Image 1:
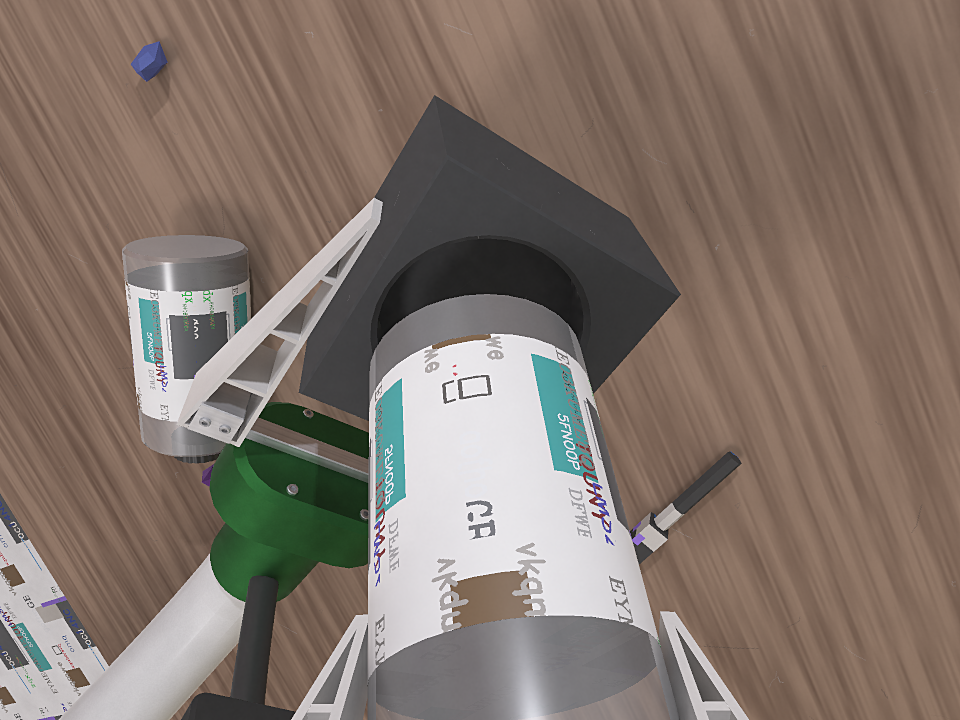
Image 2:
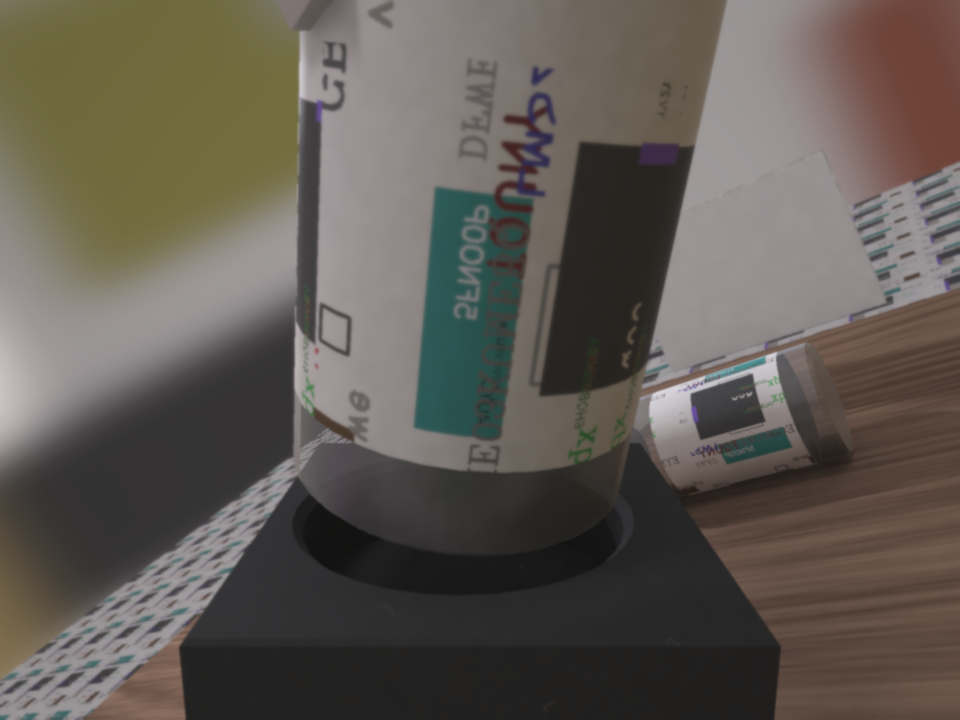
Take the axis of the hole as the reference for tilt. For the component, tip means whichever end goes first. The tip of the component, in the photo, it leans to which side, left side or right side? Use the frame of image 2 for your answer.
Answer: left
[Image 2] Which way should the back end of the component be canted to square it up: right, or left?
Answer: It should be canted left.
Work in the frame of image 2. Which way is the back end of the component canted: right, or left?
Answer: It's canted right.
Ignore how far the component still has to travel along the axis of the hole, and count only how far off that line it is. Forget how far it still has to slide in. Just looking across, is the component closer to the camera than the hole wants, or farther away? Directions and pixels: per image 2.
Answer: closer
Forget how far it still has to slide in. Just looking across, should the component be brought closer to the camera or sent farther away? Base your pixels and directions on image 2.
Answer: farther away
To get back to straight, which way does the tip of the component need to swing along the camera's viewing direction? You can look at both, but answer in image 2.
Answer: Toward the camera
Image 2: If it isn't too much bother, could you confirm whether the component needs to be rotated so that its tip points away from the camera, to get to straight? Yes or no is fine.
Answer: No
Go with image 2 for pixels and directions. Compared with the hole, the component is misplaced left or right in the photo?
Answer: Left
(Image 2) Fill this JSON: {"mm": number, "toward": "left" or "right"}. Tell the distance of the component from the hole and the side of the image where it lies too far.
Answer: {"mm": 1.1, "toward": "left"}
